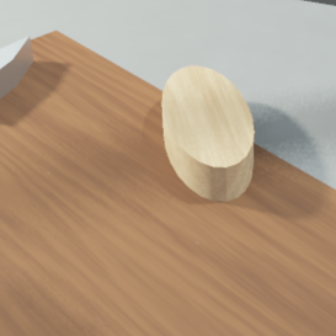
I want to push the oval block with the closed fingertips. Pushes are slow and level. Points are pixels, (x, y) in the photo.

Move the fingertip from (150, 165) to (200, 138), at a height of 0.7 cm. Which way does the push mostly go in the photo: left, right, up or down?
right

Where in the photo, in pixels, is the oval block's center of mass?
(206, 127)

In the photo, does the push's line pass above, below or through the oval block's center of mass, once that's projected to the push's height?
Through it

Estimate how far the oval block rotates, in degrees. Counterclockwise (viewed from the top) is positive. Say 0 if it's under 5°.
0
